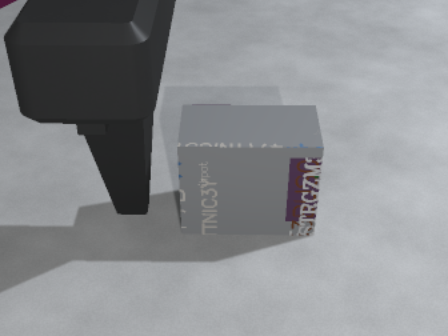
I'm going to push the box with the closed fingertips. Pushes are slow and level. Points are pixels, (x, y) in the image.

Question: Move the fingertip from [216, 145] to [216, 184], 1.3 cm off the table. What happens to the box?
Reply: It slides, and turns counterclockwise by about 30° (seen from above).
